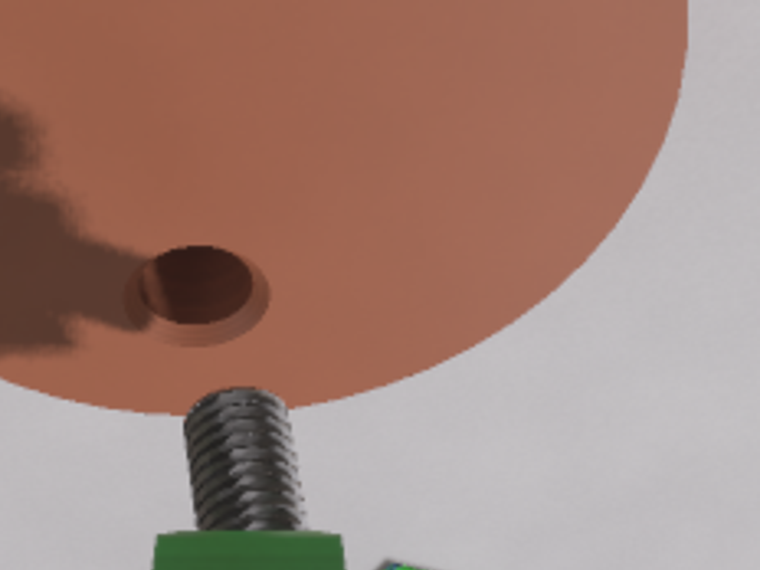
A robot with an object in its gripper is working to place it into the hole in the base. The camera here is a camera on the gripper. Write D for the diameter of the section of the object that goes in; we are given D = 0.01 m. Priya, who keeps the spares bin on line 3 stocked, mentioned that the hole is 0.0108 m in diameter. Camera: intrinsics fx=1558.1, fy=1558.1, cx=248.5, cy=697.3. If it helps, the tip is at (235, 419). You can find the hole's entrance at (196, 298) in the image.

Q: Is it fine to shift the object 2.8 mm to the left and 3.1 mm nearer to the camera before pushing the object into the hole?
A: Not yet. Tilt the object's tail end 4° to the left and 2° further from the camera, pivoting on its tip. Then make that move, and guide it straight in.
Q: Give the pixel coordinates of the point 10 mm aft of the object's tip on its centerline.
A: (249, 507)
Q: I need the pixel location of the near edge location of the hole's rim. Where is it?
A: (193, 257)
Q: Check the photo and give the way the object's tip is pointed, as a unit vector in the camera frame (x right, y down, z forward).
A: [-0.13, -0.86, 0.50]
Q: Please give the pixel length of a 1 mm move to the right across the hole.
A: 10.7
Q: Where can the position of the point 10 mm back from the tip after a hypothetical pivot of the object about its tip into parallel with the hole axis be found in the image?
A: (241, 510)
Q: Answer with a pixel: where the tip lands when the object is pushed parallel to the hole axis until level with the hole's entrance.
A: (228, 318)
